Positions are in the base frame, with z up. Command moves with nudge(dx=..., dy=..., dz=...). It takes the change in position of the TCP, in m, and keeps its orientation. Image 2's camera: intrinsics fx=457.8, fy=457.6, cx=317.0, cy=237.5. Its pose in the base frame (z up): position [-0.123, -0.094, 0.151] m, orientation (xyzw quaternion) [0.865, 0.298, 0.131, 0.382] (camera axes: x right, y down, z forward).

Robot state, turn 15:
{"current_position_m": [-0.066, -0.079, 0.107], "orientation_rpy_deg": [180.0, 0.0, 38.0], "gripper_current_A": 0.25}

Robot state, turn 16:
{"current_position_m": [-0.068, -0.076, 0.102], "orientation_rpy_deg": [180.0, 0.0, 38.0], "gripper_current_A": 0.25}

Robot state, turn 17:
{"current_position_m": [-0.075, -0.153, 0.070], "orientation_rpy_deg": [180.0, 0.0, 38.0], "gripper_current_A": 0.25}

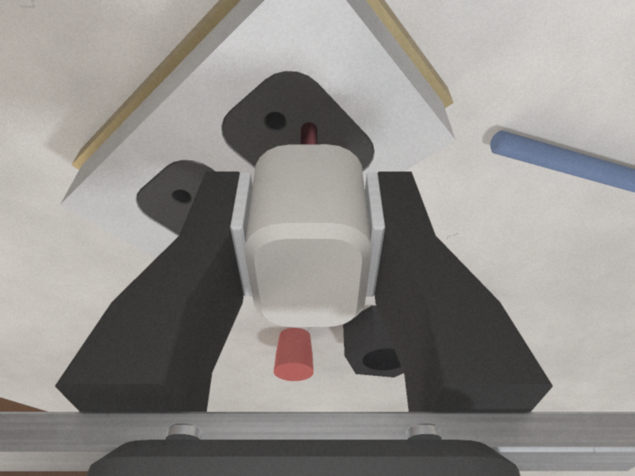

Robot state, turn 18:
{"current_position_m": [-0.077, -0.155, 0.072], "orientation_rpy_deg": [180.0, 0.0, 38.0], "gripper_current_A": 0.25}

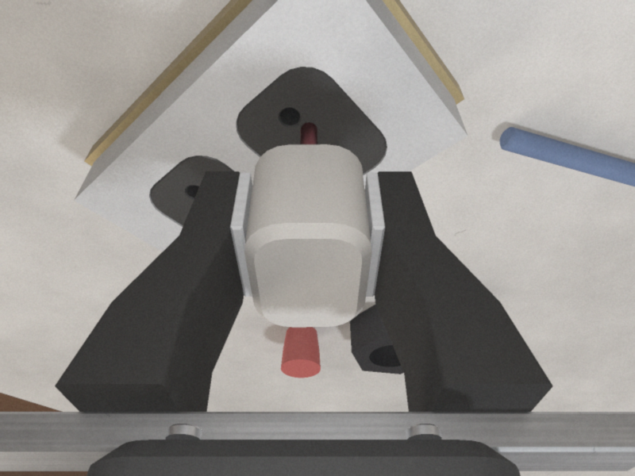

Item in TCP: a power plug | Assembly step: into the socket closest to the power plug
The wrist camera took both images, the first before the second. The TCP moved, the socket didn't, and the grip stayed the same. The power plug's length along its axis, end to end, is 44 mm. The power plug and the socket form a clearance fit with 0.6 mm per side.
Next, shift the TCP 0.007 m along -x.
nudge(dx=-0.007, dy=0.000, dz=0.000)
